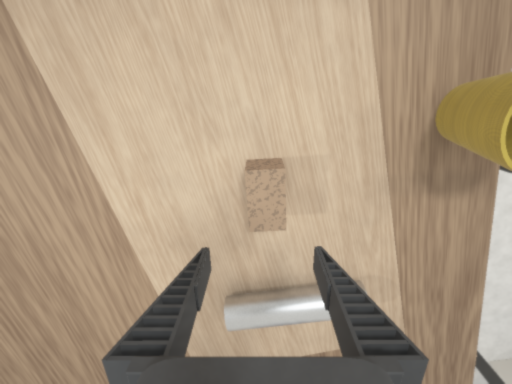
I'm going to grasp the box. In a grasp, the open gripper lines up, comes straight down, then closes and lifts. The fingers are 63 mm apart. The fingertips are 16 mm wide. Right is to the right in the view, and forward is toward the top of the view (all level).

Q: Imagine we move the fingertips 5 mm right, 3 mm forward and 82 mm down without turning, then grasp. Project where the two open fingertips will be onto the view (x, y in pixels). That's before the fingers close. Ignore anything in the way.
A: (232, 202) and (301, 201)

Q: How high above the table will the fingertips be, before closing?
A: 46 mm

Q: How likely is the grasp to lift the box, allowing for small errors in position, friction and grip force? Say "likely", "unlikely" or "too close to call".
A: unlikely

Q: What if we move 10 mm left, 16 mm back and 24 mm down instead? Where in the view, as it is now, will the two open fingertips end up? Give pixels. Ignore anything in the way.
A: (204, 258) and (291, 257)

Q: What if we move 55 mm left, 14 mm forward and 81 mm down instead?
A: (163, 190) and (234, 189)
